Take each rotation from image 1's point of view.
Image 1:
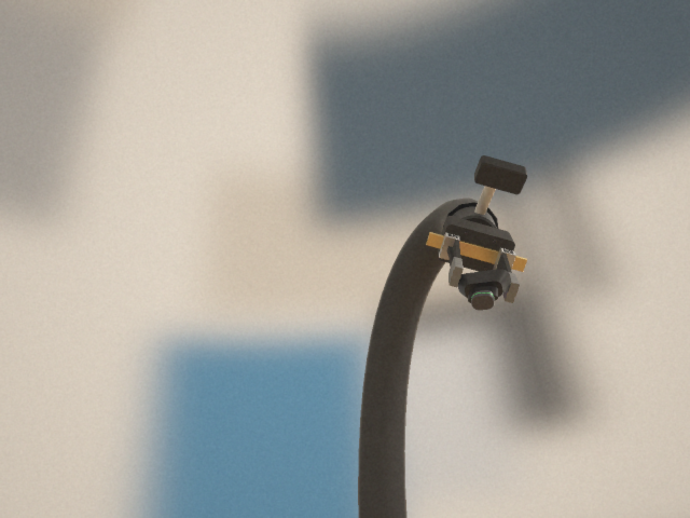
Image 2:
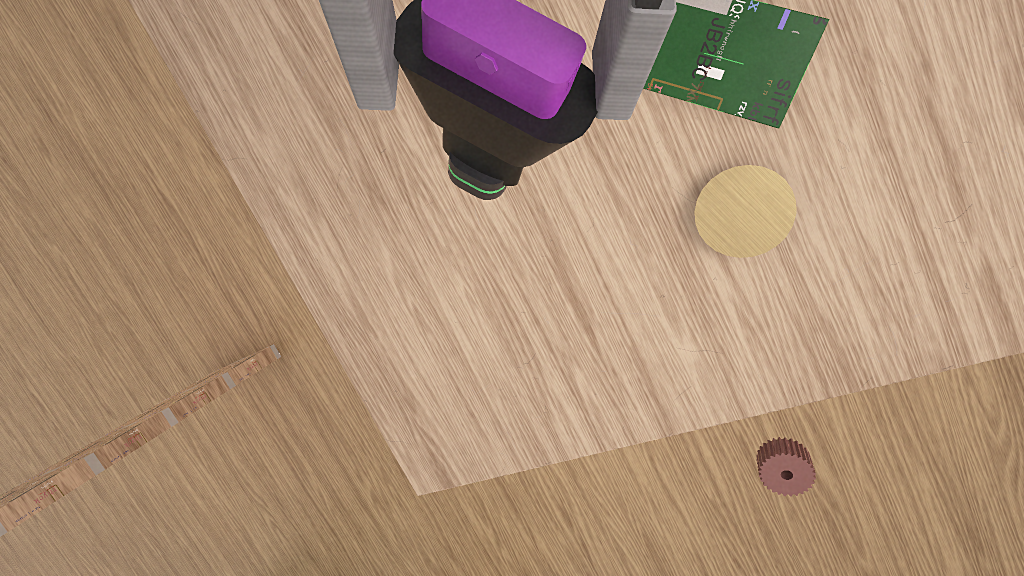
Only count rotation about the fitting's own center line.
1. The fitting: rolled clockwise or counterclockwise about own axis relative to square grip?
Counterclockwise
